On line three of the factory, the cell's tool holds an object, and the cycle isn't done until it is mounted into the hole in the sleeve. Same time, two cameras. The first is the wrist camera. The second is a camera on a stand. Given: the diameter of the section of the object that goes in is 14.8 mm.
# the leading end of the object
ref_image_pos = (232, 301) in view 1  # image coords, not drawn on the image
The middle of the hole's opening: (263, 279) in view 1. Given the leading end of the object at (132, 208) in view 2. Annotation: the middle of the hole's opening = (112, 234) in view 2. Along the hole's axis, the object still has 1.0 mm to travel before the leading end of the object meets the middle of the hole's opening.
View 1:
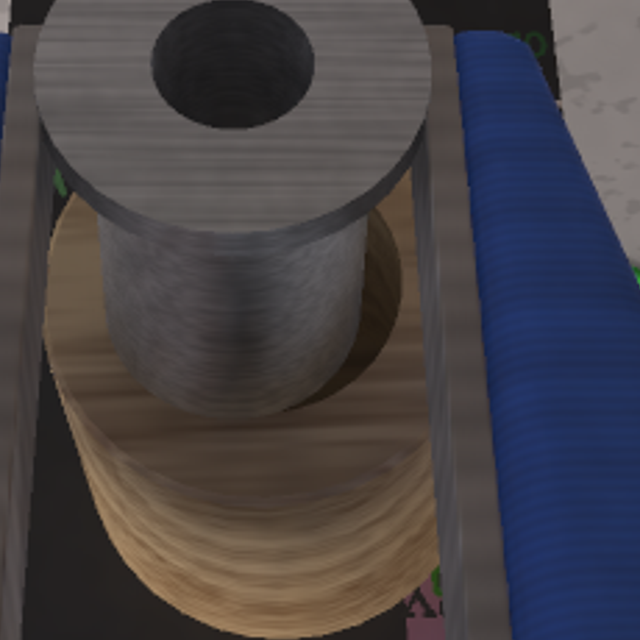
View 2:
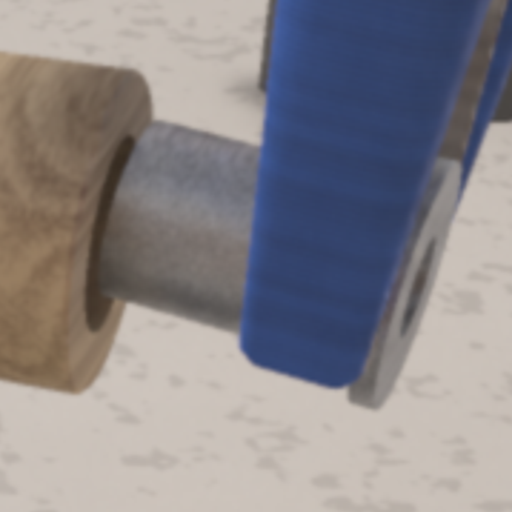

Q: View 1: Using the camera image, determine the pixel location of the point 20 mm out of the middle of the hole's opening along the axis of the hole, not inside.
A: (241, 102)
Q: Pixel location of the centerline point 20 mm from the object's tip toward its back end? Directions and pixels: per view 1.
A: (232, 91)
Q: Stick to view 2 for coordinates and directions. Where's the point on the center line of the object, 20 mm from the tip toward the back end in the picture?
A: (386, 278)
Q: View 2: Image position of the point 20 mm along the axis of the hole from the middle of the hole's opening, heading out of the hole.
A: (373, 276)
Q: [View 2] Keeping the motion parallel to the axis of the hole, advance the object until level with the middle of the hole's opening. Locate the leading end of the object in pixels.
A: (119, 206)
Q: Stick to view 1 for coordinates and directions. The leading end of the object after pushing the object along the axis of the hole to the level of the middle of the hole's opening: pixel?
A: (234, 309)
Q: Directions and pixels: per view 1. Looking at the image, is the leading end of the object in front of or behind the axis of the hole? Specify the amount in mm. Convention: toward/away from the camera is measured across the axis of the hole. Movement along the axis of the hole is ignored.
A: in front, 1.6 mm
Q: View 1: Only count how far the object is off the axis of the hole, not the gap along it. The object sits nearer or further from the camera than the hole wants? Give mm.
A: Nearer, 1.6 mm.
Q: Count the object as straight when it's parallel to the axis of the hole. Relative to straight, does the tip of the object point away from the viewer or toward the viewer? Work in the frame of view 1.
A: toward
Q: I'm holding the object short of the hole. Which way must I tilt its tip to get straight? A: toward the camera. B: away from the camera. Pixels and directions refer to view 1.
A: B
